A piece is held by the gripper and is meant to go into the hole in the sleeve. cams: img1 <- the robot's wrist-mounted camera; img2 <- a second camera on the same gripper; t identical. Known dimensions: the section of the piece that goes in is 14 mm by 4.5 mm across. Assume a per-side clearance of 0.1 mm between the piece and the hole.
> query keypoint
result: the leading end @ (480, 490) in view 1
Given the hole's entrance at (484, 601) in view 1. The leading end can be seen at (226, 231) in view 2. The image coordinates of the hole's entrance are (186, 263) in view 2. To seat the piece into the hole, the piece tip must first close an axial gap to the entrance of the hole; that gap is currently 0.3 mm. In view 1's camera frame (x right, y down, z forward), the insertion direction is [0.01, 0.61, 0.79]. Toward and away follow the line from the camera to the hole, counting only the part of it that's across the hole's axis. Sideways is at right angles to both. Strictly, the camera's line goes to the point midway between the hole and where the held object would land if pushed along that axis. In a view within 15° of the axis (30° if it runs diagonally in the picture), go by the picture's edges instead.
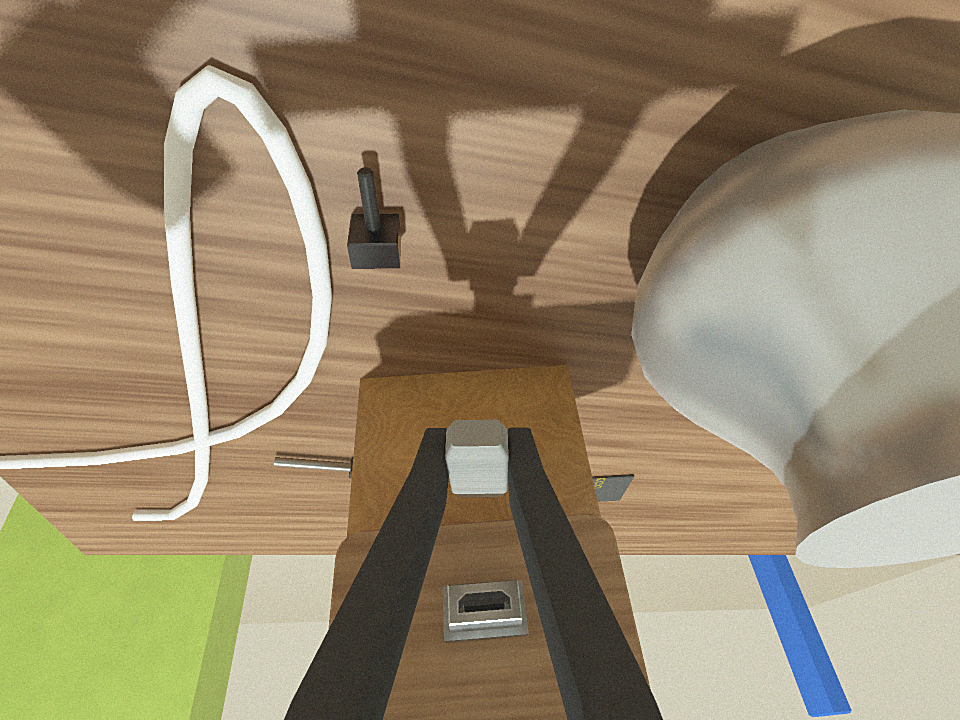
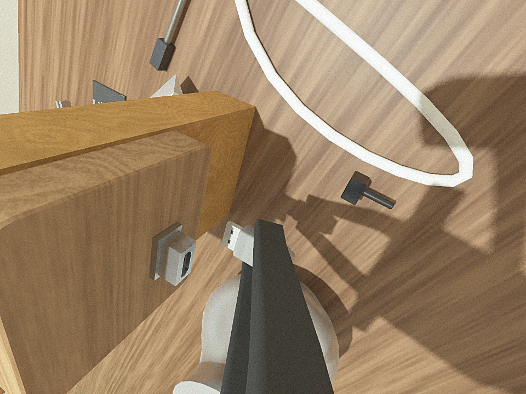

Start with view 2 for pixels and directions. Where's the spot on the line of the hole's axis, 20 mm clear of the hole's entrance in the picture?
(224, 287)
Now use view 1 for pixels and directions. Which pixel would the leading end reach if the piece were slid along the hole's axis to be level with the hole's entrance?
(480, 490)
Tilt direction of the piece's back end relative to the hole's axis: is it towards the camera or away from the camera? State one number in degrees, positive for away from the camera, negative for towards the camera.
-1
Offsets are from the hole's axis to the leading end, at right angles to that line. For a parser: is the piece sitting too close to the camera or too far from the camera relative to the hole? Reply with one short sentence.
It is too far from the camera.
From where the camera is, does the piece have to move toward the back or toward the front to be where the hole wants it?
front
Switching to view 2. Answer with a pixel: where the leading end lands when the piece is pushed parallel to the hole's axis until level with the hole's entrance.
(225, 231)
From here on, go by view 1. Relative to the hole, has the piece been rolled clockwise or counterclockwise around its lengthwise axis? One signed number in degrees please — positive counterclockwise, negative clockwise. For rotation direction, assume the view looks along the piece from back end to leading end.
-4
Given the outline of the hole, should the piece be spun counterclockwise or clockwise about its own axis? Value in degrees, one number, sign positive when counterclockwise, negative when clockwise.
4
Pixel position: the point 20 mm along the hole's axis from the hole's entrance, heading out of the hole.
(483, 582)
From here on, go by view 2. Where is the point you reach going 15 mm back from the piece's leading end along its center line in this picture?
(250, 244)
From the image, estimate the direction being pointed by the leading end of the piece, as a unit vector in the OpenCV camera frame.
[-0.86, -0.42, 0.29]
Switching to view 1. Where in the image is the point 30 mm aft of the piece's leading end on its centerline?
(477, 446)
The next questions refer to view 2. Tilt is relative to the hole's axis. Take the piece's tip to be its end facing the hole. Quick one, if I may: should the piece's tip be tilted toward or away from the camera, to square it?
Toward
